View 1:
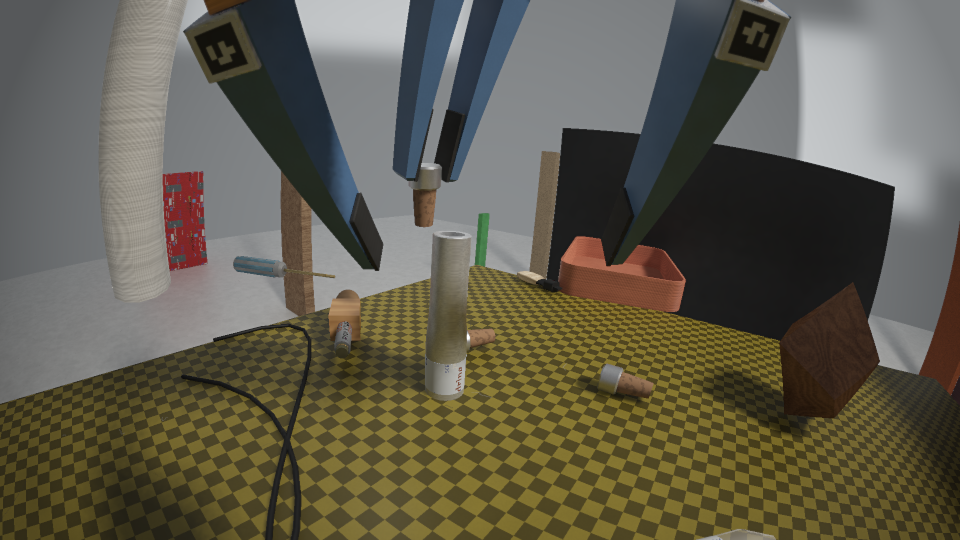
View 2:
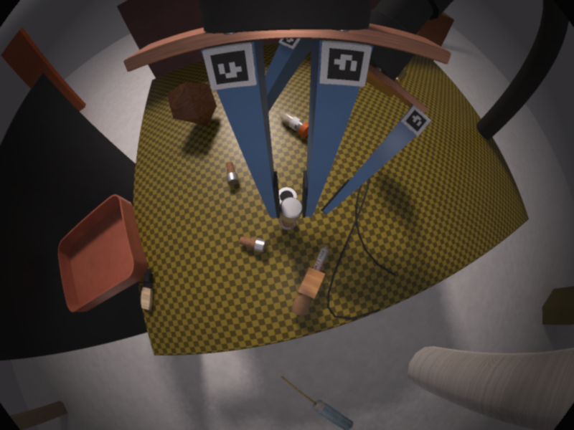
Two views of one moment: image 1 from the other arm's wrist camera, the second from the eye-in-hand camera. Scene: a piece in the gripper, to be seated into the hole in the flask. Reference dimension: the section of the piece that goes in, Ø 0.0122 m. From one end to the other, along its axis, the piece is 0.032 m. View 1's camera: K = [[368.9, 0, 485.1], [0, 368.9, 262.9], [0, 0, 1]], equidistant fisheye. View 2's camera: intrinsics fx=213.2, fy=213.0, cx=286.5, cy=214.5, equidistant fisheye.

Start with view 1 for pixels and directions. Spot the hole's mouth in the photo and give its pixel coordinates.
(452, 234)
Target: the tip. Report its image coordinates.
(423, 224)
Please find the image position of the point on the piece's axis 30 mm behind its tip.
(425, 169)
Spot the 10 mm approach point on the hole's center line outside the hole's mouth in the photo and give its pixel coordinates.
(453, 213)
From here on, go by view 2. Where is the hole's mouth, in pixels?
(286, 196)
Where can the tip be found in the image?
(287, 222)
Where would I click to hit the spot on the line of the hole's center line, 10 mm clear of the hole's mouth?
(286, 192)
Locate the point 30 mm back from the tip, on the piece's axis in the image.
(291, 208)
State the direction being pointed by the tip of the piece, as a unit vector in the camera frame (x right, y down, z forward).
[-0.09, 0.39, 0.91]
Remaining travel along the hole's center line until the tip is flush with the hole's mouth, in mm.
1 mm
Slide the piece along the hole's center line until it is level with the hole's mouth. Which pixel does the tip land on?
(287, 222)
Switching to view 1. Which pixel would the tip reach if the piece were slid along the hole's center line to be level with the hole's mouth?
(423, 226)
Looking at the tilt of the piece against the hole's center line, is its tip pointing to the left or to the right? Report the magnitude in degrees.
Right, 2°
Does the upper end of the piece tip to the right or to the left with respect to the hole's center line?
Left
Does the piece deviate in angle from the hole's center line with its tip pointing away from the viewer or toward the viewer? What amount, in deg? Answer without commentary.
Away, 9°
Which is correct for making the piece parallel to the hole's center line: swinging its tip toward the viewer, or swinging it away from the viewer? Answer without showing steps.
Toward
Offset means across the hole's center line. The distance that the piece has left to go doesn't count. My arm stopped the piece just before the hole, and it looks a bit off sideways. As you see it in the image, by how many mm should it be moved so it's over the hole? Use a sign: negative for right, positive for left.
-15 mm
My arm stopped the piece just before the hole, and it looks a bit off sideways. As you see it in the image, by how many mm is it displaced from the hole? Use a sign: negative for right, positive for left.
+15 mm
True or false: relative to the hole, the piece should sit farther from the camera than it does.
False
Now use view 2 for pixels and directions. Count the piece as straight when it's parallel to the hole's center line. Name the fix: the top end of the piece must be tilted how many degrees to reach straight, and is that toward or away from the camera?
6 degrees toward the camera
